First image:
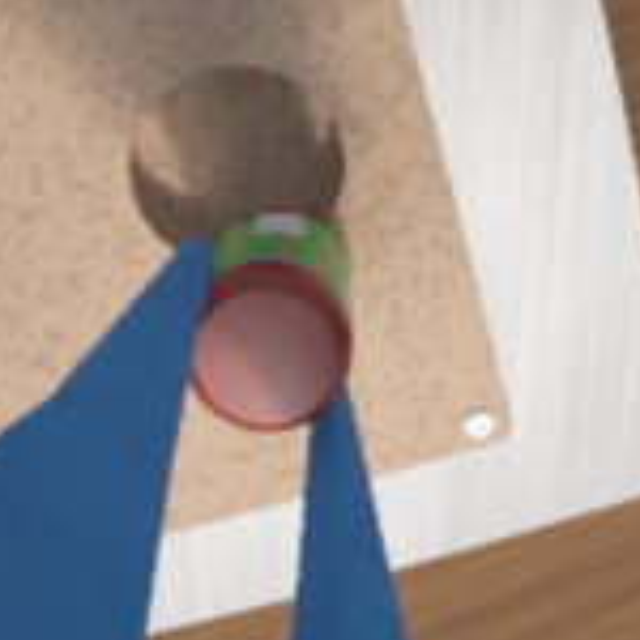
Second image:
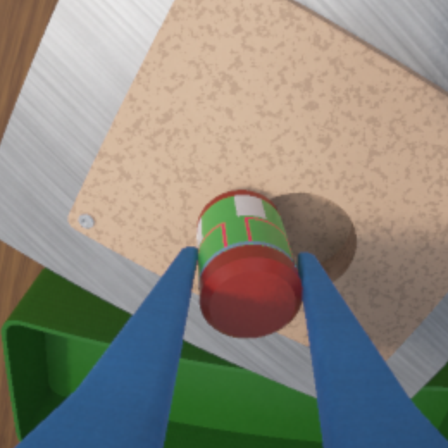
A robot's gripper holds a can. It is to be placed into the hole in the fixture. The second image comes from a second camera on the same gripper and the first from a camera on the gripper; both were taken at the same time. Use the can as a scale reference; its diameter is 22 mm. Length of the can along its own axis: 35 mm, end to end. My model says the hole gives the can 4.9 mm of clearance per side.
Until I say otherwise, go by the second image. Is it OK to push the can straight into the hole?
Not yet. Swing the can's back end 9° left, pivoting on its leading end. Move the can 0.0162 m right and 0.0066 m farther from the camera. Then slide it straight in.
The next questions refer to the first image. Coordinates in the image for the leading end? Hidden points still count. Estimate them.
(281, 274)
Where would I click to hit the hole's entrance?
(237, 169)
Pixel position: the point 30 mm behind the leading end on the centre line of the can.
(268, 344)
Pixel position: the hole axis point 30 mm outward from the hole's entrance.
(241, 253)
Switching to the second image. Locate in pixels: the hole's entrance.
(298, 245)
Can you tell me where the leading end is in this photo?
(238, 223)
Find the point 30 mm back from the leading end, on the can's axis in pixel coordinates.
(250, 291)
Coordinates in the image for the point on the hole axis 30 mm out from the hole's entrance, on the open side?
(299, 313)
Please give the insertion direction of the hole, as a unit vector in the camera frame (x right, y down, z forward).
[0.11, -0.27, 0.96]
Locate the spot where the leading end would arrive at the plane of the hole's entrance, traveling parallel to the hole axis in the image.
(239, 220)
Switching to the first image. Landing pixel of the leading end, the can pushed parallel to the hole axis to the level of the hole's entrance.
(281, 269)
